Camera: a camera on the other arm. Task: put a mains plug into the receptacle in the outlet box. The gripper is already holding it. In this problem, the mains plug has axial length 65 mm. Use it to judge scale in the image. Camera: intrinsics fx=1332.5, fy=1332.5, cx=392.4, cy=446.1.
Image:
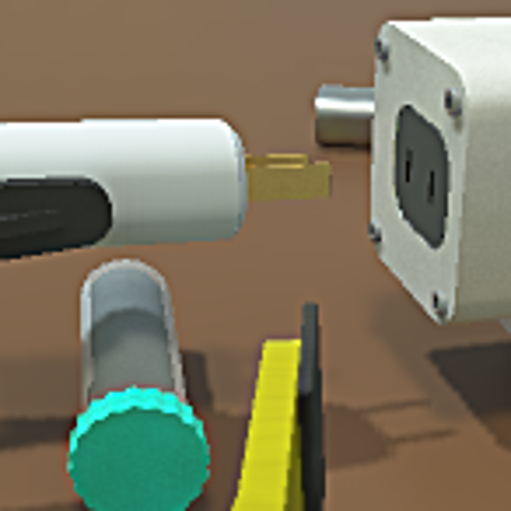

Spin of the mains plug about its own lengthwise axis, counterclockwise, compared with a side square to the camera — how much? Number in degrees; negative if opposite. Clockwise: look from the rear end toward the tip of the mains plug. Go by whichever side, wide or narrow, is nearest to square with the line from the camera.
-10
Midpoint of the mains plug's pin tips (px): (319, 175)
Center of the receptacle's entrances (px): (419, 176)
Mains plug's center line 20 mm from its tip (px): (219, 179)
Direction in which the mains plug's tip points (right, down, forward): [0.93, -0.11, 0.36]
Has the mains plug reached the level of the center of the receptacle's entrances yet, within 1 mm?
No
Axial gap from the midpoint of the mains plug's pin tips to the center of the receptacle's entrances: 19.2 mm
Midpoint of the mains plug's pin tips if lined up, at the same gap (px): (326, 184)
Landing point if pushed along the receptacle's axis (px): (411, 168)
